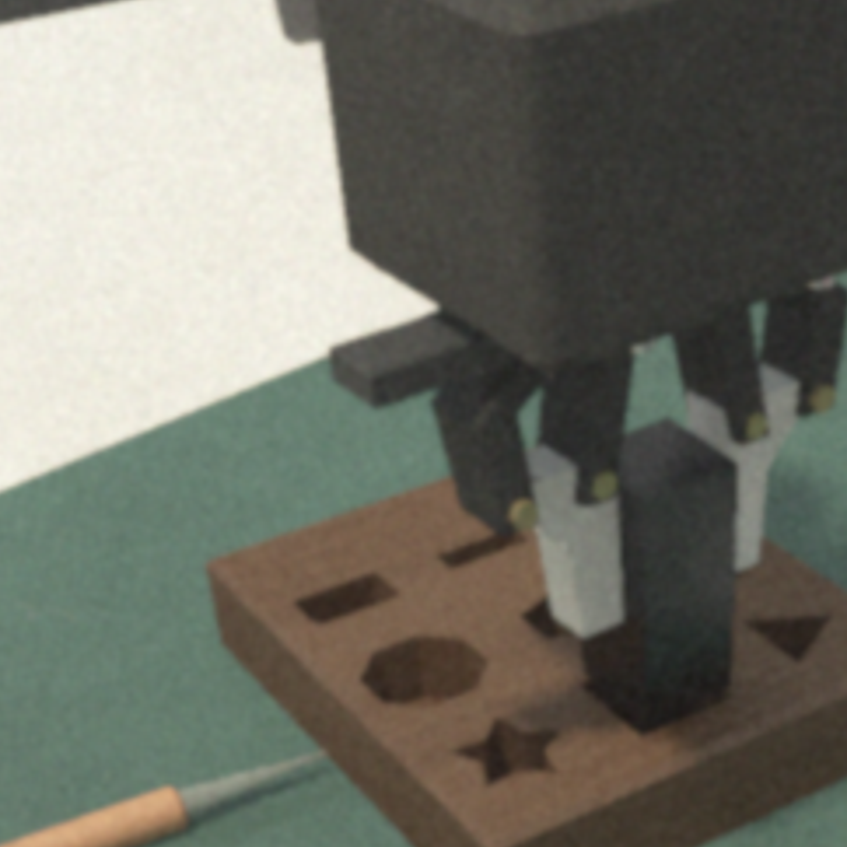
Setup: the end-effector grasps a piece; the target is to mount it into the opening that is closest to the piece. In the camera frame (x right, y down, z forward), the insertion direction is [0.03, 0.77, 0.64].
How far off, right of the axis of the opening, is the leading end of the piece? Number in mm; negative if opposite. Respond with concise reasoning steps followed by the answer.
Lower end at (656, 679), opening at (656, 689)
Gap along the axis ≈ 2.1 mm
Pushed straight in, it lands at (656, 689)
Its miss has a component of 0.9 px right
Scale that way ≈ 5.45 px/mm
Offset = 0.9 / 5.45 = 0.2 mm
Answer: 0.2

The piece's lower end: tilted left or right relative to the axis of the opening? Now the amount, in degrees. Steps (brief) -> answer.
Lower end at (656, 679)
30 mm back along its center line: (656, 539)
If it were straight, that would be at (652, 536)
The difference has a component of 4.5 px right
At about 5.8 px/mm, that's 4.5 / 5.8 = 0.8 mm
Its top leans asin(0.8 / 30) = 2° that way, so its lower end points left
Answer: Left, 2 degrees
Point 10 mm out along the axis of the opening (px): (654, 644)
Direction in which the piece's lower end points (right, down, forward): [0.01, 0.74, 0.67]
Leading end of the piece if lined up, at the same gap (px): (655, 680)
